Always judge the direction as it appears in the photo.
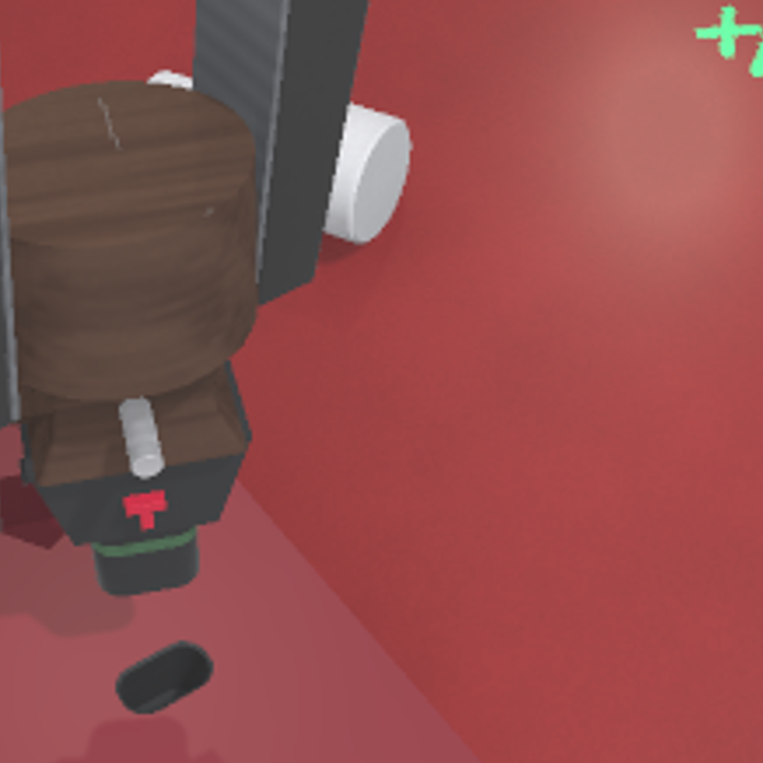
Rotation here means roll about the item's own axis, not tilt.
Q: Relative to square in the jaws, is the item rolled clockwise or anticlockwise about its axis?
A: clockwise
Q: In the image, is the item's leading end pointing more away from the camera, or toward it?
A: away
